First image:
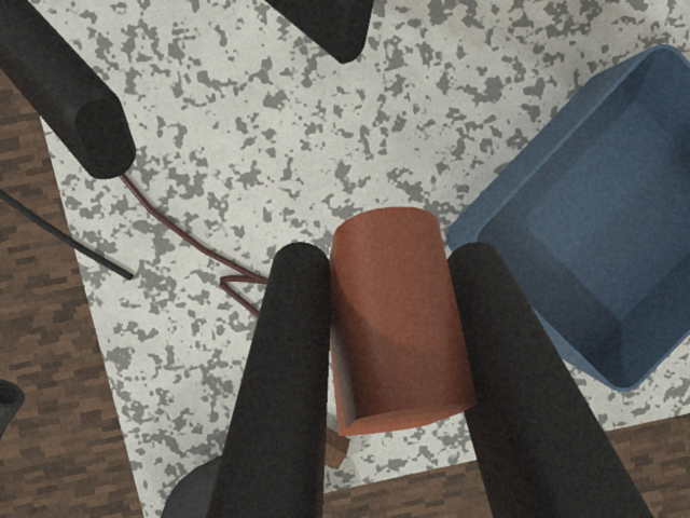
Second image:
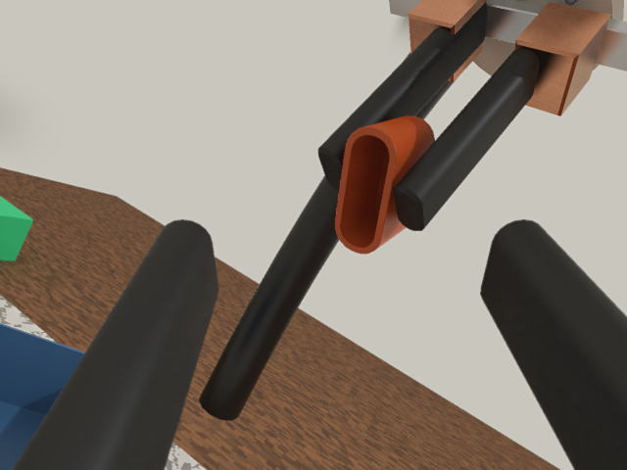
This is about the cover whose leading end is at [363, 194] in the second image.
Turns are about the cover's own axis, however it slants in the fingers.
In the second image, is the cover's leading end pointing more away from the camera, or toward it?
toward

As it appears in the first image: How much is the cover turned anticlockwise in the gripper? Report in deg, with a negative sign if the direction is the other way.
-6

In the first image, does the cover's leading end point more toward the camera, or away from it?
away
